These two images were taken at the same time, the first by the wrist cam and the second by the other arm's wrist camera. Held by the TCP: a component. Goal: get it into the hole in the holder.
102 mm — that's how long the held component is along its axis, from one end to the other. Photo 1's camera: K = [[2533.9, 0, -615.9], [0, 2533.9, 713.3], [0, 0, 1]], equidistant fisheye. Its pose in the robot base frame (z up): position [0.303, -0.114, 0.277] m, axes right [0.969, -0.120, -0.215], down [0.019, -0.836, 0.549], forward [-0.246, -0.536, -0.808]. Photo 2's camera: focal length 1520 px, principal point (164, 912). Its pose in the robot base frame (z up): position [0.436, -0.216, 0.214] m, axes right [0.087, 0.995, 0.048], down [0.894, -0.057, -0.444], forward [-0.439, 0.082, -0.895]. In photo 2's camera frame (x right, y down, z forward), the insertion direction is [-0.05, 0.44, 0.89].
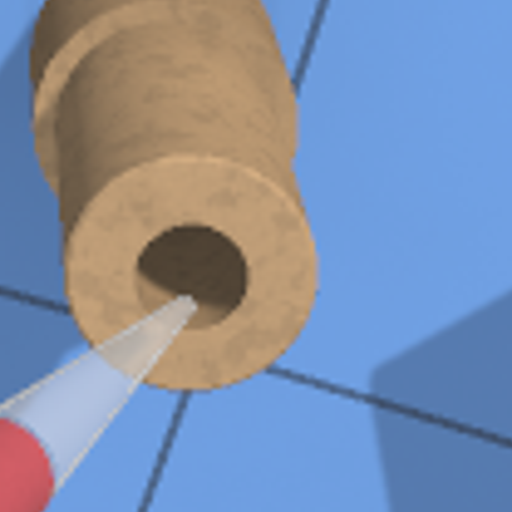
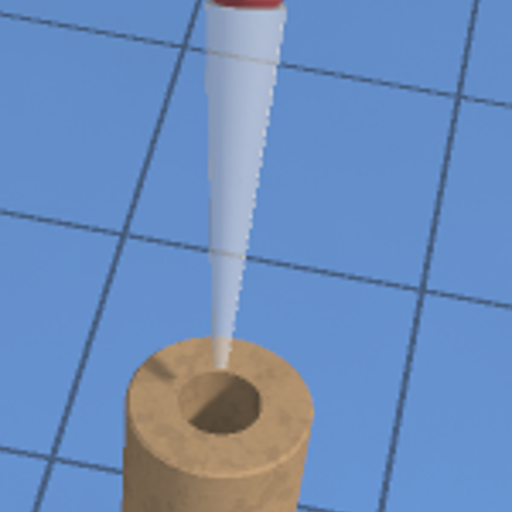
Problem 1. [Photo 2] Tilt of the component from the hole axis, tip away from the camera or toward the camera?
Toward

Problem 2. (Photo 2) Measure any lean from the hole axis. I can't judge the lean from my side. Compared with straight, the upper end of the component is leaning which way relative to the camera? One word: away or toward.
away
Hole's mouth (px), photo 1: (191, 277)
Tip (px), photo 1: (186, 304)
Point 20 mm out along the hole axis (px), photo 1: (209, 390)
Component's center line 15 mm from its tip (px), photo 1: (111, 372)
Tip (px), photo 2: (219, 366)
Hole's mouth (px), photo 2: (219, 402)
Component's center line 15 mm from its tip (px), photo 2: (231, 212)
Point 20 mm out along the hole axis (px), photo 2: (236, 245)
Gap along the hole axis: 4.4 mm
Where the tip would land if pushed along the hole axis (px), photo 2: (216, 398)
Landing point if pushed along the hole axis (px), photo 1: (183, 280)
